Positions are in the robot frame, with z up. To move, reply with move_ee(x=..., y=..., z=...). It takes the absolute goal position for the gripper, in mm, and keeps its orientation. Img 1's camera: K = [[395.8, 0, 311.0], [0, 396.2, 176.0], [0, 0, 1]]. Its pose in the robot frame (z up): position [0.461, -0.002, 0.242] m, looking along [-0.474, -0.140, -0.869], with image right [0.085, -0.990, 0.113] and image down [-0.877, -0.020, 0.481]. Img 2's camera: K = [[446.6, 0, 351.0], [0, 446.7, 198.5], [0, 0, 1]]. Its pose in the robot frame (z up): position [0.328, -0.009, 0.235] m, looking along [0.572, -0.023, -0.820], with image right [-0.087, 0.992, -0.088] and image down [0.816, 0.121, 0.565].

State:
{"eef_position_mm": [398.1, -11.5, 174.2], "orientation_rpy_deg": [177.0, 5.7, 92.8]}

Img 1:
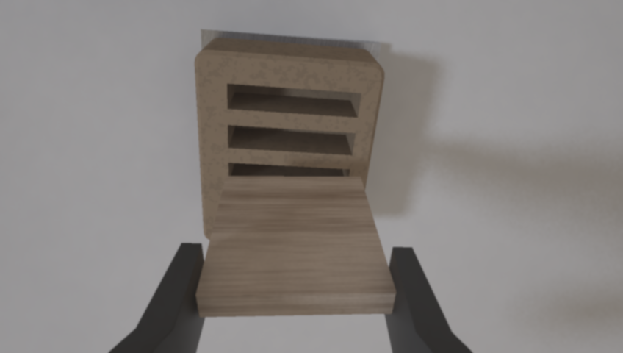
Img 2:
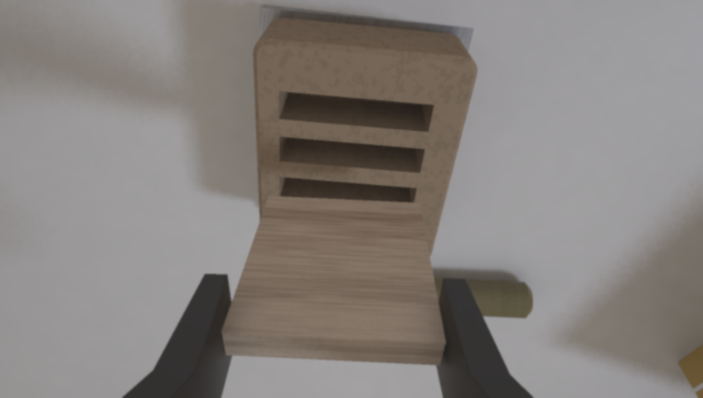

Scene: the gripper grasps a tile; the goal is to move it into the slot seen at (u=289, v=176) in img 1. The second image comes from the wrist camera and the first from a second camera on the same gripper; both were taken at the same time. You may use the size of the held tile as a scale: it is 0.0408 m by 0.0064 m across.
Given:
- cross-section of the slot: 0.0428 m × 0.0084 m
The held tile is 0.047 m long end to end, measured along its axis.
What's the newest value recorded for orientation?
[177.0, 5.7, 92.8]

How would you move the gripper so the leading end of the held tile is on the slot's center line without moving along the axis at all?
move_ee(x=391.2, y=-10.4, z=174.1)
